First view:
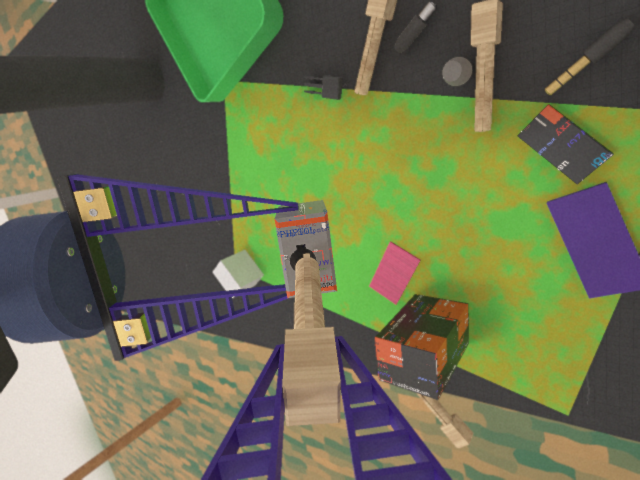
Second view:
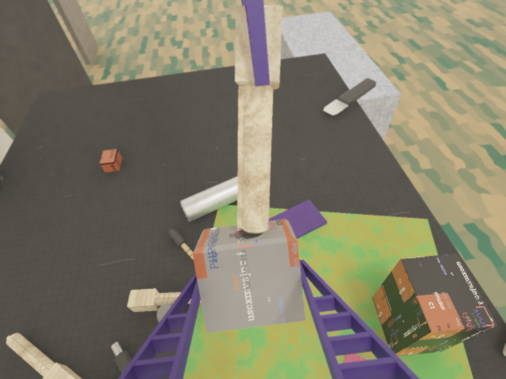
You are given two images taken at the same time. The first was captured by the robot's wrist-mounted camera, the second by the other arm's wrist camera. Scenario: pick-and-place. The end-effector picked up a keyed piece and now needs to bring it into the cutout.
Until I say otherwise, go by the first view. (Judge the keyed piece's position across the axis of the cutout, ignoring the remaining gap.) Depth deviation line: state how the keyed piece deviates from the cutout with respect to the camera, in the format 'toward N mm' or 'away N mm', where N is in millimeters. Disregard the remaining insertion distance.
away 3.1 mm
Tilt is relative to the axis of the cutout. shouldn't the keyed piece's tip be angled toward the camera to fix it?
no
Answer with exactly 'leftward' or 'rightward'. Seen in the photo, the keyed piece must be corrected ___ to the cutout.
leftward
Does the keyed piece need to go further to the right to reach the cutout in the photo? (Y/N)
N
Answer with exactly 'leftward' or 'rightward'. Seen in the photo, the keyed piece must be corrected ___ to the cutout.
leftward
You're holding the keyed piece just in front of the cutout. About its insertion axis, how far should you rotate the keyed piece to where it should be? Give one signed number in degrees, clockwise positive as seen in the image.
-5°
